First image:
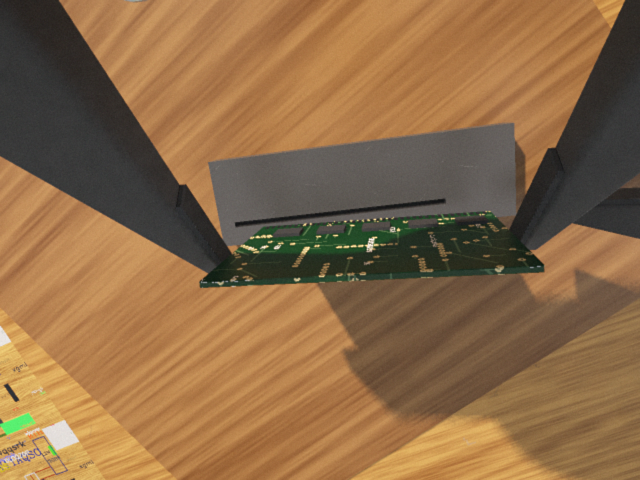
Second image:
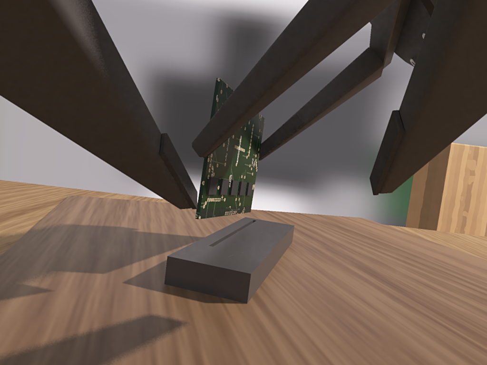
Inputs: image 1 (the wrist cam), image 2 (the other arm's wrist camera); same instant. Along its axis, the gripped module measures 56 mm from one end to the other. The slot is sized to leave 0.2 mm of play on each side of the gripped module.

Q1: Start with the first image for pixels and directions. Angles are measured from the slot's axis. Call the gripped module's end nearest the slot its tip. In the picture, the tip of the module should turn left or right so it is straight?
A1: left
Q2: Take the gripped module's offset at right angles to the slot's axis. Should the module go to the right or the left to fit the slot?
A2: It should go to the left.
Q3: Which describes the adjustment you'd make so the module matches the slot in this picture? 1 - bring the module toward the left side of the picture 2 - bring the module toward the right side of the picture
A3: 1
